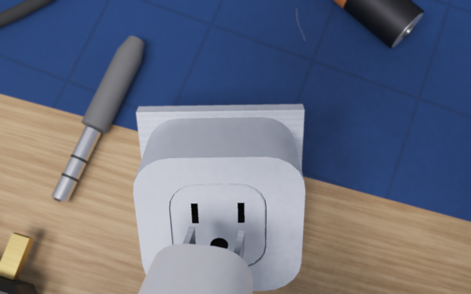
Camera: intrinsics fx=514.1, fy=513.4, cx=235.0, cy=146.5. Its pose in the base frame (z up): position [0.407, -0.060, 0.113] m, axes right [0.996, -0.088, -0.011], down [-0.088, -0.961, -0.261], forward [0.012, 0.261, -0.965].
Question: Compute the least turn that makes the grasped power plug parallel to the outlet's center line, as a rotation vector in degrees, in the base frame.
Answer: [0, 6, 6]
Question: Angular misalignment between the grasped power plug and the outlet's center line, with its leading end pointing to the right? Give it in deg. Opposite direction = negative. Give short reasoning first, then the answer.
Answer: Leading end at [217, 253]
10 mm back along its center line: [210, 279]
If it were straight, that would be at [216, 279]
The difference has a component of 5.9 px to the left
At about 4.12 px/mm, that's 5.9 / 4.12 = 1.4 mm
Its tail end leans asin(1.4 / 10) = 8° that way, so its leading end points to the right
Answer: 8
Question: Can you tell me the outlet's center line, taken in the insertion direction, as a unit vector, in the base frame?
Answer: [0.05, 0.68, -0.73]
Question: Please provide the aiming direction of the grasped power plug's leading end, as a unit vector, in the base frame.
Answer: [0.20, 0.66, -0.72]
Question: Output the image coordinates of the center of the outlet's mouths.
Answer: [218, 228]
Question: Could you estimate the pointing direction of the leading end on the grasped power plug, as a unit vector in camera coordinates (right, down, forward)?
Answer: [0.14, -0.47, 0.87]
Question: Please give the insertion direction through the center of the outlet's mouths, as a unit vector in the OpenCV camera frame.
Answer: [0.00, -0.47, 0.88]
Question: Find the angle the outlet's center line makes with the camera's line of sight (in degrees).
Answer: 37 deg
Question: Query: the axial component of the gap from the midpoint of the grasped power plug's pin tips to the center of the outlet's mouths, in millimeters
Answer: 10.8 mm
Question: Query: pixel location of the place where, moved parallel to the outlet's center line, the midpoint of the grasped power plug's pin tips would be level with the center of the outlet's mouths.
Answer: [218, 228]
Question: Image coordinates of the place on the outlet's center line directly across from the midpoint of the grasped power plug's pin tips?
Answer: [217, 253]
